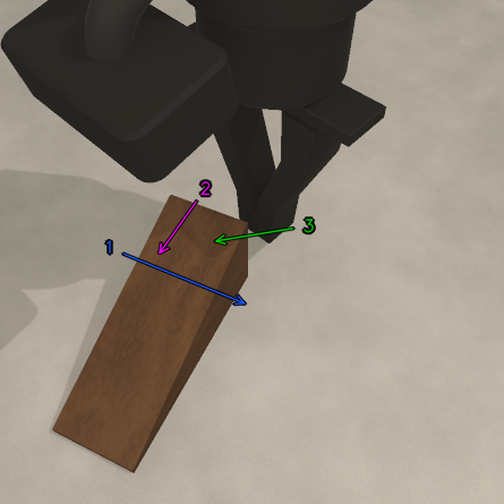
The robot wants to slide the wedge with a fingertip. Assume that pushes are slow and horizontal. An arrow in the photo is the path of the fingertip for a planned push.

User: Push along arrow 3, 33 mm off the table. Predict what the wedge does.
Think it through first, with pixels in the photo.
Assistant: The push goes from (293, 228) to (216, 241).
In the photo, it goes mostly left.
The center of mass is at (173, 304). Projected to the push's height, it's at (169, 283).
The push's line passes above the center of mass.
Pushing left, above the center of mass, turns it counterclockwise.
Answer: It slides, and turns counterclockwise by about 10° (seen from above).
